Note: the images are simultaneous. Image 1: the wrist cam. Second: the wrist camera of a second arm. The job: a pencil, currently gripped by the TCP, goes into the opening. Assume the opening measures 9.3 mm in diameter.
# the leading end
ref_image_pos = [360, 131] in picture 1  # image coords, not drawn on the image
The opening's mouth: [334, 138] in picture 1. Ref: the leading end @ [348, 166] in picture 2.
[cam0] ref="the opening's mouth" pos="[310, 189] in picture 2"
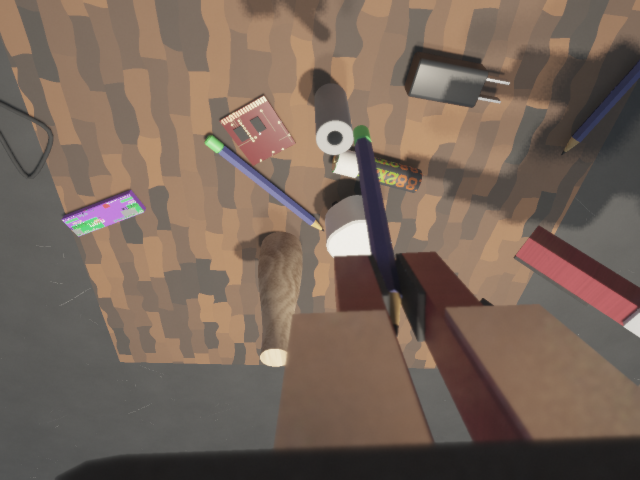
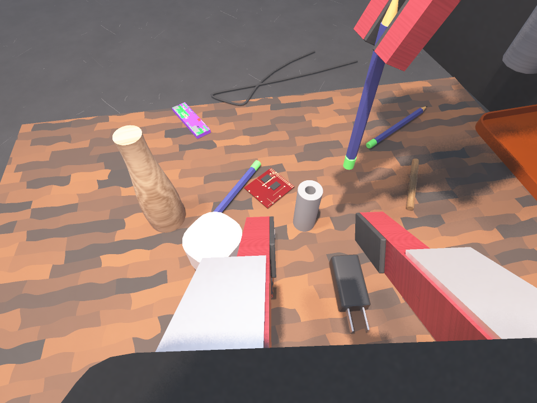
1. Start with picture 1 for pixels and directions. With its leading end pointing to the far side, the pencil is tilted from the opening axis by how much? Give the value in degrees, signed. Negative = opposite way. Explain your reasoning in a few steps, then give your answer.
Leading end at [360, 131]
50 mm back along its center line: [371, 192]
If it were straight, that would be at [372, 188]
The difference has a component of 3.8 px to the far side
At about 2.0 px/mm, that's 3.8 / 2.0 = 1.9 mm
Its rear end leans asin(1.9 / 50) = 2° that way, so its leading end points to the near side
Answer: -2
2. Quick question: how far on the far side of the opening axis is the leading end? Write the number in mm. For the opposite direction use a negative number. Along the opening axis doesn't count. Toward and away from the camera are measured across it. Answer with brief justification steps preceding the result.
Picture 1: leading end at [360, 131], opening at [334, 138]
Picture 2: leading end at [348, 166], opening at [310, 189]
Let g be the gap along the axis, d the offset away from picture 1's camera, and s the offset to the right in picture 1
s ≈ 14.2 mm
In picture 1 it looks -1.8 mm out along the axis: 0.47 g + 0.88 d - 0.05 s = -1.8
In picture 2 it looks 23.2 mm out along the axis: 0.61 g - 0.5 d - 0.62 s = 23.2
Solving: g = 35.8 mm, d = -20.4 mm
Answer: -20.4
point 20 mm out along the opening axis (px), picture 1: [336, 155]
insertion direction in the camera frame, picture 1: [-0.03, -0.65, 0.76]
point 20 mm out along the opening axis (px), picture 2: [313, 175]
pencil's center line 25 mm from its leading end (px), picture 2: [354, 143]
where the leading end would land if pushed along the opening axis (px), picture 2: [338, 193]
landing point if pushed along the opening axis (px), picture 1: [354, 101]
